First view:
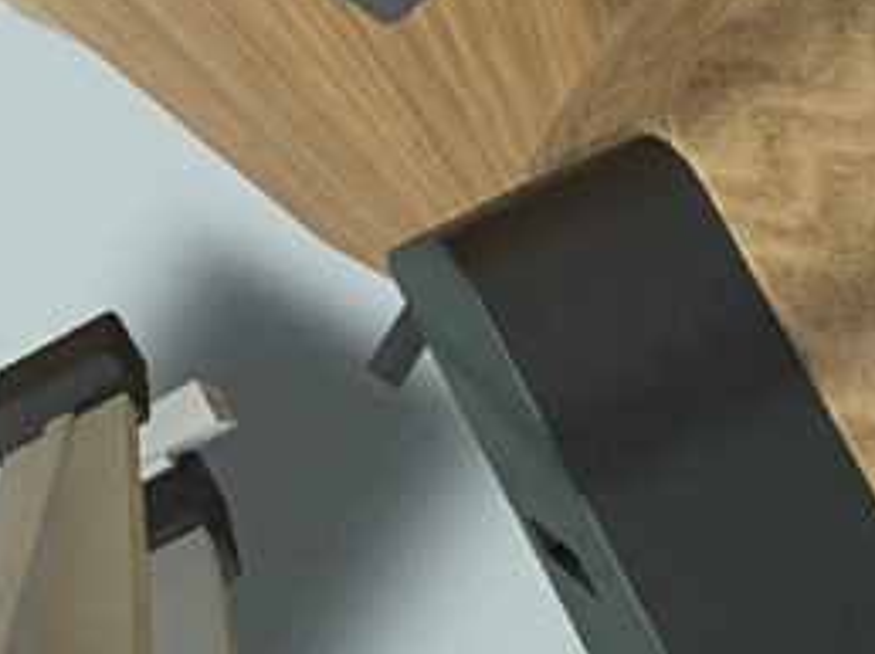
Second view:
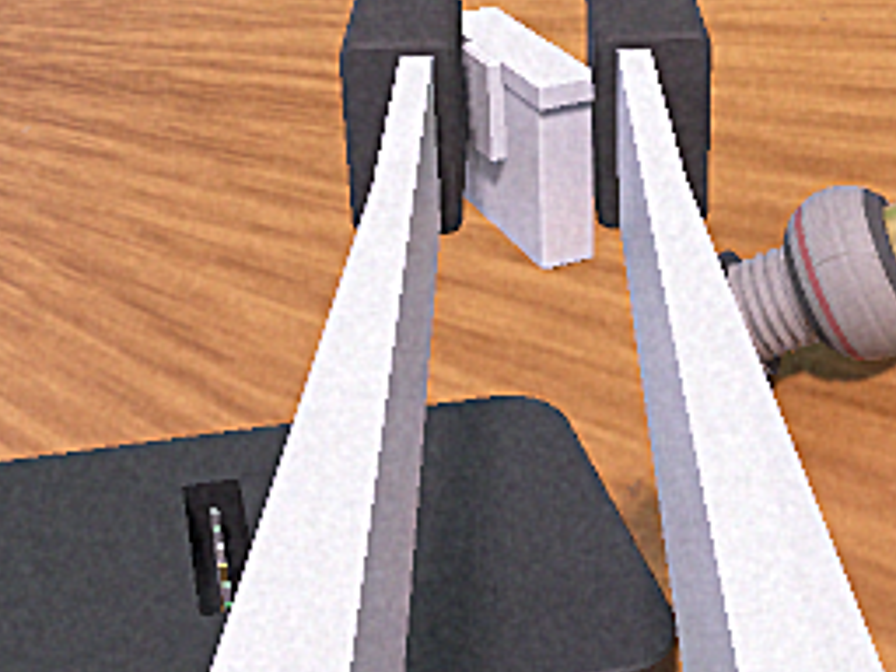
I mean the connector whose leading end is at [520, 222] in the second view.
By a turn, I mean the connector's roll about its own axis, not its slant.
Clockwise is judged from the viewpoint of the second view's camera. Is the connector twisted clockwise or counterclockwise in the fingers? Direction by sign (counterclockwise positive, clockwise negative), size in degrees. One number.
25

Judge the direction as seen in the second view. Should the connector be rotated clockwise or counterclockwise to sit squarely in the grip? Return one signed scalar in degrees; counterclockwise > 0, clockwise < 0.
-25
